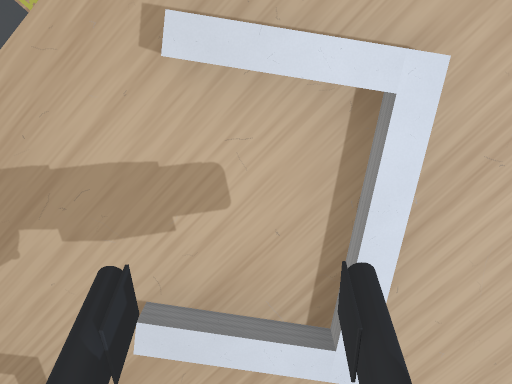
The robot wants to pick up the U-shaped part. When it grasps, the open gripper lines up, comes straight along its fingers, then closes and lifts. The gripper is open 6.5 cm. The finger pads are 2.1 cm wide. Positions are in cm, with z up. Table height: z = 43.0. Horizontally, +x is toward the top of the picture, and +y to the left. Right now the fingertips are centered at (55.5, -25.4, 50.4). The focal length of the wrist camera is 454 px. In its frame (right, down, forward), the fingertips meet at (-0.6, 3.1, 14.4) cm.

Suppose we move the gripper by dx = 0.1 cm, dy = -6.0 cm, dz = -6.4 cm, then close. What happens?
It's held firmly, and lifts cleanly.
